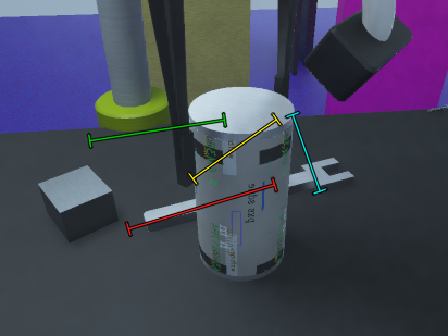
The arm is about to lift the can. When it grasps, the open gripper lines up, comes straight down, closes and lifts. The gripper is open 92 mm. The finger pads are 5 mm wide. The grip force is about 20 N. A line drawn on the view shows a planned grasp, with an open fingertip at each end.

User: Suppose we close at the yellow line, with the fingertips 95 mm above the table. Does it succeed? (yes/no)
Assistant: yes
